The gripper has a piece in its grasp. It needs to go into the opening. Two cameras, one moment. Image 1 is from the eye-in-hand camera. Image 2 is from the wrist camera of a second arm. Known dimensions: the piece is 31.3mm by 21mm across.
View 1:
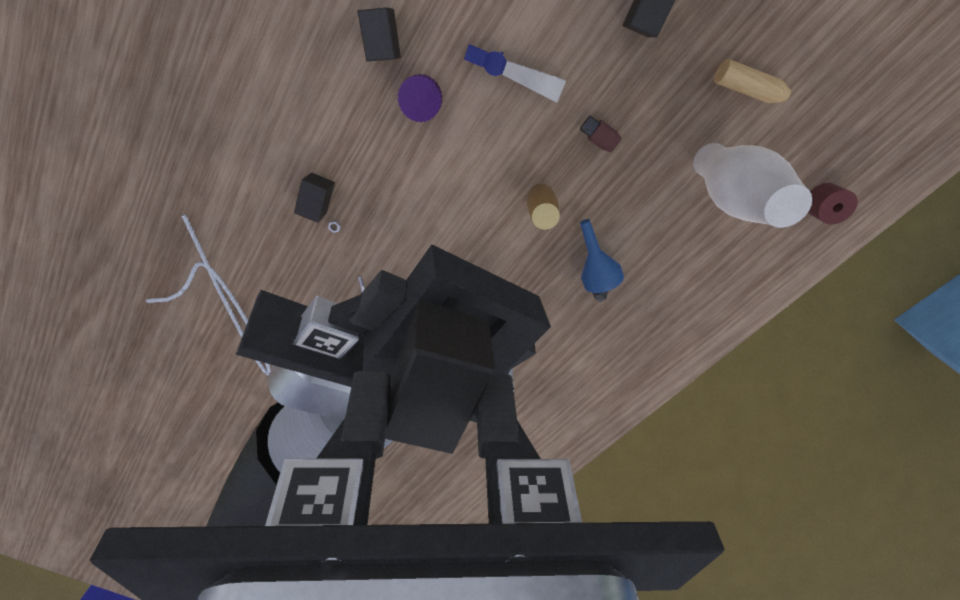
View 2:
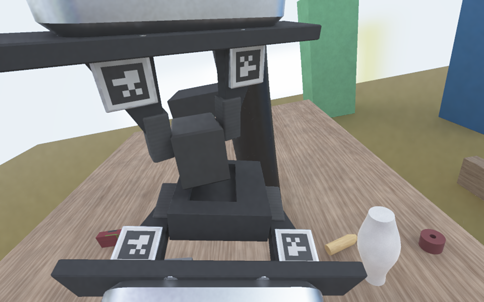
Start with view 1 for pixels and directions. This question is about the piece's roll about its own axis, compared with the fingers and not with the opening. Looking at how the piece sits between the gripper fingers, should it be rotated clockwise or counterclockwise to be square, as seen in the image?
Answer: Counterclockwise
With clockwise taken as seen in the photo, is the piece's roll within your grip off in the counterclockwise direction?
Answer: No
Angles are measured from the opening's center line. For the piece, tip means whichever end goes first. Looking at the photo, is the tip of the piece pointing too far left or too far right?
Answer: It's pointing too far right.
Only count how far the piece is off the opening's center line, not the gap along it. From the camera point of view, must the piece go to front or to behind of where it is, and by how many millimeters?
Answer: To behind, 3.5 mm
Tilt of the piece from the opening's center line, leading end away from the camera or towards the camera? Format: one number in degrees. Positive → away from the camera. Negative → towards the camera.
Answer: +11.0
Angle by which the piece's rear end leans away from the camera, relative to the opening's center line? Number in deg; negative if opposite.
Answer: -11.0
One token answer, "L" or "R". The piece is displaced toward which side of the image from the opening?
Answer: L
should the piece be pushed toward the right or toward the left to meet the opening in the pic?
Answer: toward the right
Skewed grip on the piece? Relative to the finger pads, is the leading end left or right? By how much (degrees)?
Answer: 0.0 degrees
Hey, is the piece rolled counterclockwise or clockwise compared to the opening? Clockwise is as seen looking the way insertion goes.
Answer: counterclockwise
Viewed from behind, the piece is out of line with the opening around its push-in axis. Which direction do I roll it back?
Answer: Clockwise
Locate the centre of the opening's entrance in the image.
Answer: (449, 343)
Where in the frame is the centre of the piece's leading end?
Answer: (436, 350)
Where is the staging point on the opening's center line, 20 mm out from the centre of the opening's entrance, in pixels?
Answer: (457, 393)
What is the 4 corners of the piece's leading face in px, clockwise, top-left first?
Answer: (421, 301), (484, 320), (450, 392), (392, 378)
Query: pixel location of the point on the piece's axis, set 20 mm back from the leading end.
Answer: (435, 394)
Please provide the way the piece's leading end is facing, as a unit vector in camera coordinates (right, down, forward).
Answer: [-0.06, -0.50, 0.86]
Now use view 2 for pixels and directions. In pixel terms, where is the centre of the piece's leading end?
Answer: (203, 170)
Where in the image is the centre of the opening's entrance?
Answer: (214, 179)
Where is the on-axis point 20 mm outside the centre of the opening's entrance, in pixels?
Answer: (215, 145)
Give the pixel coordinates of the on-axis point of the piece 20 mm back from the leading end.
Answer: (196, 132)
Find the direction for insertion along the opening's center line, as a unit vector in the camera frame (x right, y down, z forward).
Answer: [-0.08, 0.88, 0.48]
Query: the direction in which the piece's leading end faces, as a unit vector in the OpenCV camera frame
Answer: [0.11, 0.91, 0.39]
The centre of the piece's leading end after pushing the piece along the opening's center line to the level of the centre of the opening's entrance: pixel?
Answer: (203, 179)
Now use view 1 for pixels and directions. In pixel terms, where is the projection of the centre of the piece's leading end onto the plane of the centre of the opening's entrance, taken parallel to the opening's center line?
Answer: (435, 337)
